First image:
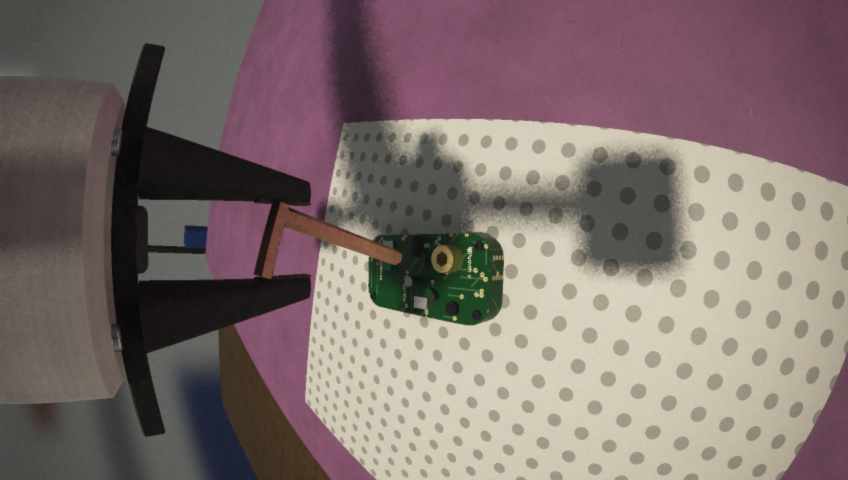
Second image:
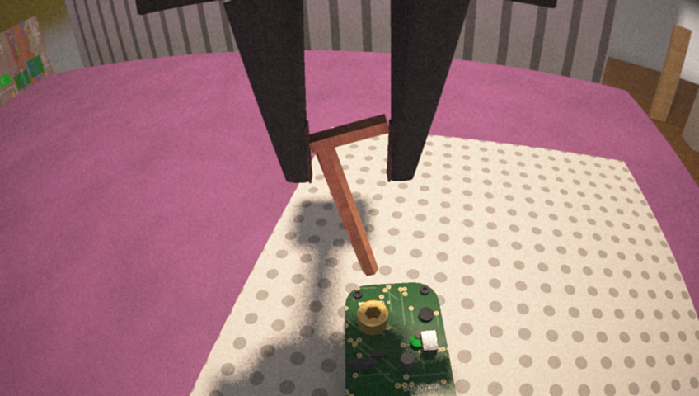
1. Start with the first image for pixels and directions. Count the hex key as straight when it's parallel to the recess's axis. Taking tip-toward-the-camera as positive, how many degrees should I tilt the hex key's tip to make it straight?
5.1 degrees
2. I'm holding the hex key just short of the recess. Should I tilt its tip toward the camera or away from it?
Toward the camera.
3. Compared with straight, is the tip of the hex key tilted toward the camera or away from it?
The tip is tilted 5.1° away from the camera.
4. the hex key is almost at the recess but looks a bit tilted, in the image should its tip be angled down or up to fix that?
its tip should be angled up.
